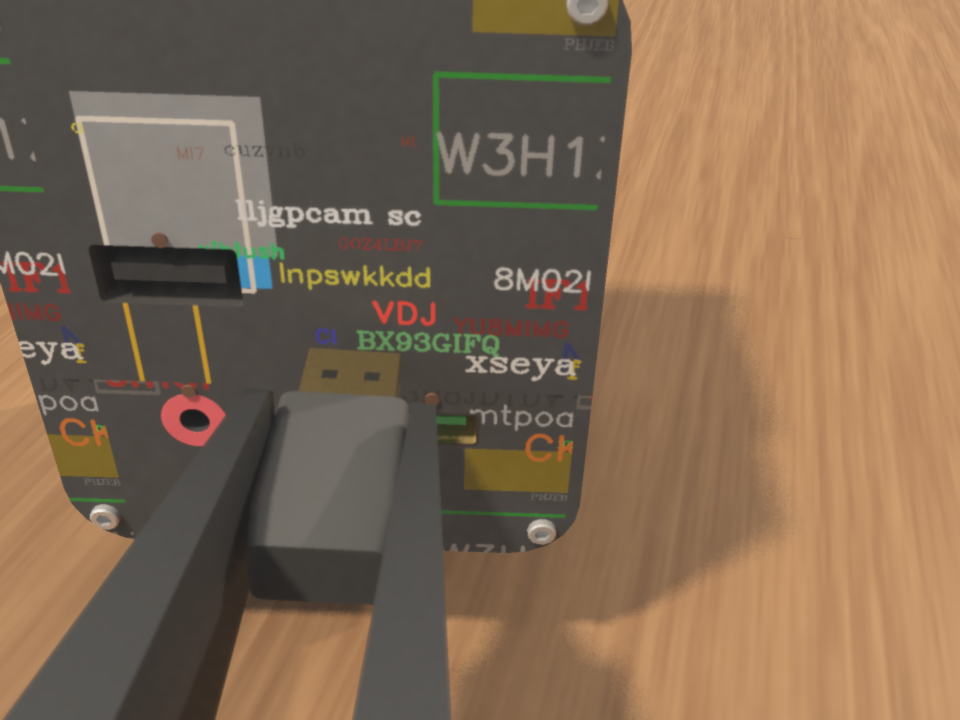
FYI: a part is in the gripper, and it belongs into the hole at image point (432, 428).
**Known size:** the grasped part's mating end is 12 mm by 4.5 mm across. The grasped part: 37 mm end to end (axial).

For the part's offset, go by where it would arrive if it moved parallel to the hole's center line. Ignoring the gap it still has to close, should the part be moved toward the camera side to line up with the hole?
No

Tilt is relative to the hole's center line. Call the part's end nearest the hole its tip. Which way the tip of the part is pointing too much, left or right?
It points too much to the left.

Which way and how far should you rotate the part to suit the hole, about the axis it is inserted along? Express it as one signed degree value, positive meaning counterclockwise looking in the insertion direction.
+3.0°

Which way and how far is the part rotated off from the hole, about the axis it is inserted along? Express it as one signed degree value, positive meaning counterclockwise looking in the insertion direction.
-3.0°

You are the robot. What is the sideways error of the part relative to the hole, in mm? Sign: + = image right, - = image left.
-11.8 mm

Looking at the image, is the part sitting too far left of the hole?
Yes
